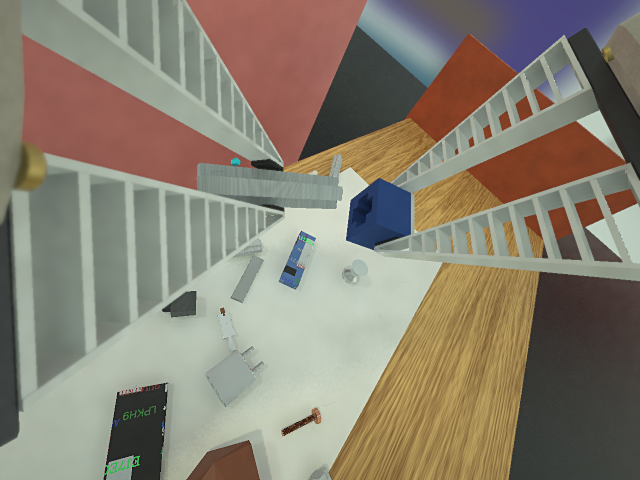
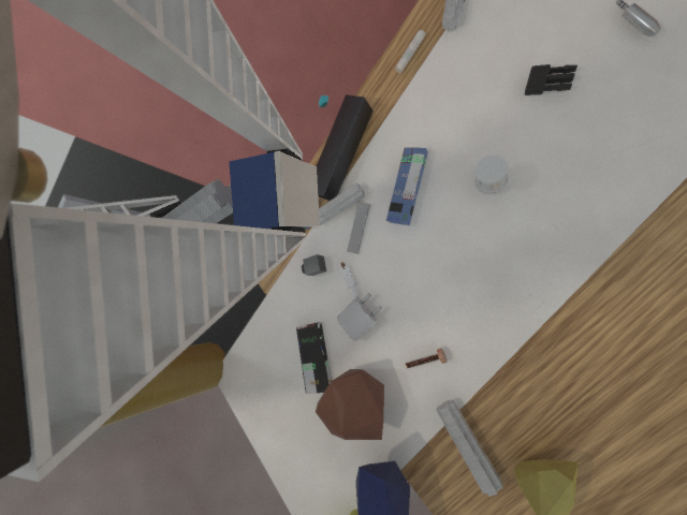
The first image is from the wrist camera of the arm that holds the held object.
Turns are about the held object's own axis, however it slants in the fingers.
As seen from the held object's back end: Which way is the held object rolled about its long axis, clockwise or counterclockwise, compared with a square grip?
Clockwise

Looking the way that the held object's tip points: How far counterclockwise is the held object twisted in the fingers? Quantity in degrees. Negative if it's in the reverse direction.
-11

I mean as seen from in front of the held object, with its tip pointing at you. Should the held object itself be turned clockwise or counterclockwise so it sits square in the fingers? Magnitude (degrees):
Clockwise, 11°

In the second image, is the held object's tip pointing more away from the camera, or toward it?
Toward

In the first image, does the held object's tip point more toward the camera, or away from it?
Away
